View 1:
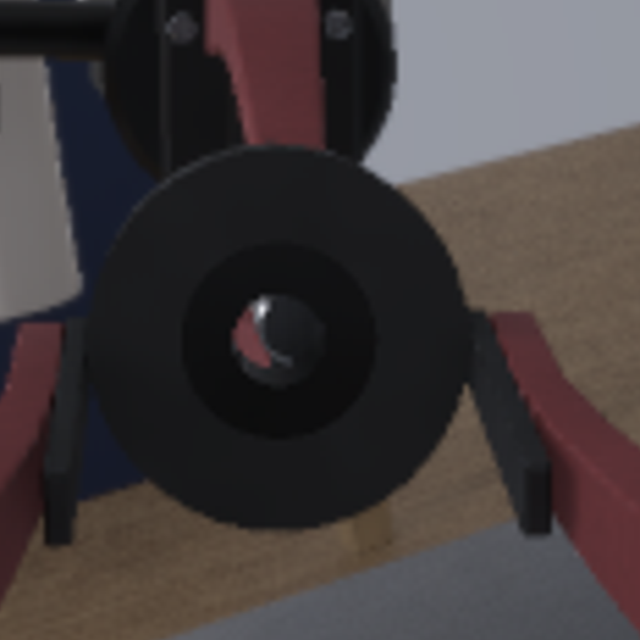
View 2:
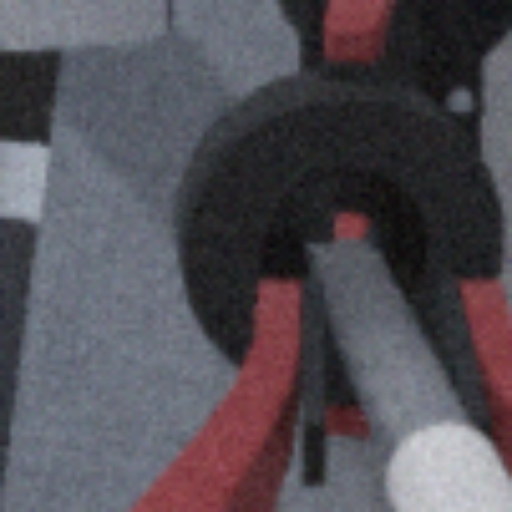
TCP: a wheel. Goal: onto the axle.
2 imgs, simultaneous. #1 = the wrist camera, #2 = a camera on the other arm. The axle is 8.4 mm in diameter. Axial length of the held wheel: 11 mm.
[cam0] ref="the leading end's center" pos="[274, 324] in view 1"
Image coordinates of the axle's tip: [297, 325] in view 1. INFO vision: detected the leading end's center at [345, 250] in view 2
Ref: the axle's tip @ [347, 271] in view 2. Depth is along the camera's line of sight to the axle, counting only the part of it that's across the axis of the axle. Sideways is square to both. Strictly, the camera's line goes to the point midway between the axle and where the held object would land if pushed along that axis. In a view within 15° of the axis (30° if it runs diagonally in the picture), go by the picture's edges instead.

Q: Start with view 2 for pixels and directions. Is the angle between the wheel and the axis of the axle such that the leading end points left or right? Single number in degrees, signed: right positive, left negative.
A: 0
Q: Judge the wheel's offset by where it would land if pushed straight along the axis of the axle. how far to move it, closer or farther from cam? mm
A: farther, 2 mm
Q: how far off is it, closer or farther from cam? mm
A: closer, 2 mm
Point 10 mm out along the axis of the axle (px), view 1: [302, 339]
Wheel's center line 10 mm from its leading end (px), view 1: [278, 339]
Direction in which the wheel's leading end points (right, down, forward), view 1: [0.01, -0.04, 1.00]
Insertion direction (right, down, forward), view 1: [0.01, -0.04, 1.00]
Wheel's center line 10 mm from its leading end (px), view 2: [332, 222]
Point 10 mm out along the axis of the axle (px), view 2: [333, 242]
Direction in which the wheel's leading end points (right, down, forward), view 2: [0.14, 0.24, -0.96]
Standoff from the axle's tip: 0 mm
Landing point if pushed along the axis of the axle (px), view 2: [346, 251]
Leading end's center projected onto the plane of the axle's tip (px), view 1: [274, 324]
